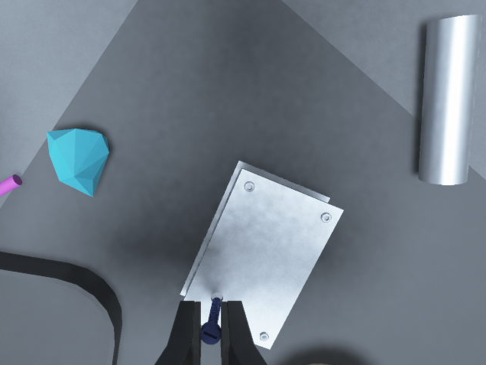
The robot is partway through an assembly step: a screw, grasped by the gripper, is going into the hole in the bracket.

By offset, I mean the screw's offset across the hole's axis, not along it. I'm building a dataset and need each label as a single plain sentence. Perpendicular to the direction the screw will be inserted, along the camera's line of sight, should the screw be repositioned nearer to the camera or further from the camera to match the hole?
It should be repositioned nearer to the camera.

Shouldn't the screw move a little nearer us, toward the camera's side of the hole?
Yes

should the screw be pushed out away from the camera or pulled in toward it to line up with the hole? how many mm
pulled in toward the camera, 0.8 mm

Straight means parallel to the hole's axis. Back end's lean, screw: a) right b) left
b

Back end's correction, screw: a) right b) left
a

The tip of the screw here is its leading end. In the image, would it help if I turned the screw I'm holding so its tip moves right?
No

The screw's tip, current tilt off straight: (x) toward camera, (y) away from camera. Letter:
y

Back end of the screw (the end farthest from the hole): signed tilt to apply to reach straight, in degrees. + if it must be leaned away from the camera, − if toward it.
8°
